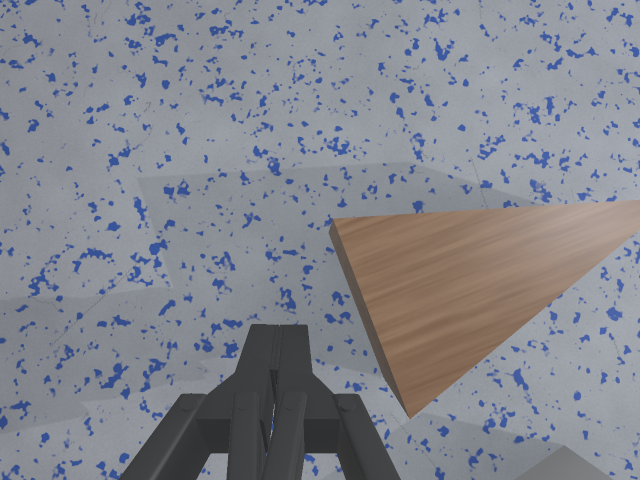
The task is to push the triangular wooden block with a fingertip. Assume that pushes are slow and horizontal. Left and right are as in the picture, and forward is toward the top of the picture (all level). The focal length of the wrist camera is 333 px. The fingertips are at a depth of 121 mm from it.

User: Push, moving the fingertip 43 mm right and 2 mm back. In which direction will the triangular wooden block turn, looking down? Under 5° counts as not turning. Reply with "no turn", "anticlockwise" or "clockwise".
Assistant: anticlockwise
